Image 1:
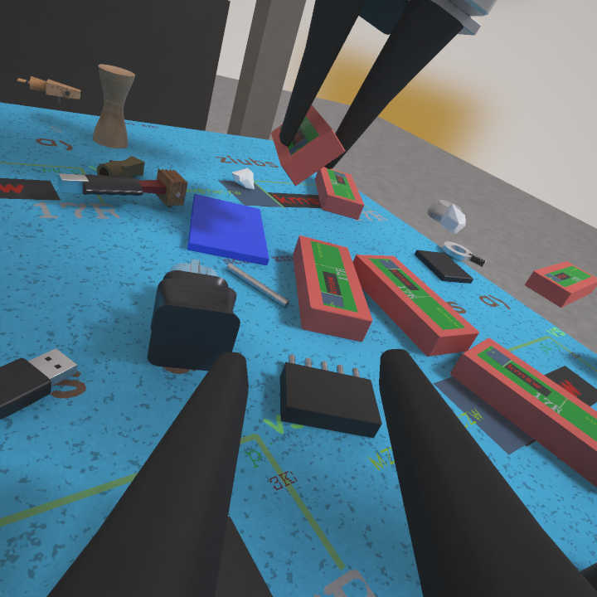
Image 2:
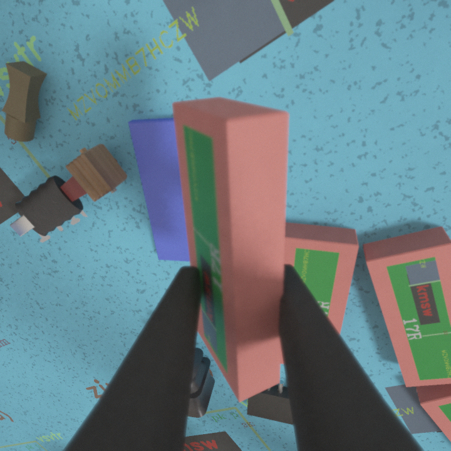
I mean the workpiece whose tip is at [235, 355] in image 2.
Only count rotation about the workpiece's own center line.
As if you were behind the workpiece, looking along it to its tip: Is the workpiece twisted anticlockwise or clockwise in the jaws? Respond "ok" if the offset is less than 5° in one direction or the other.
Anticlockwise
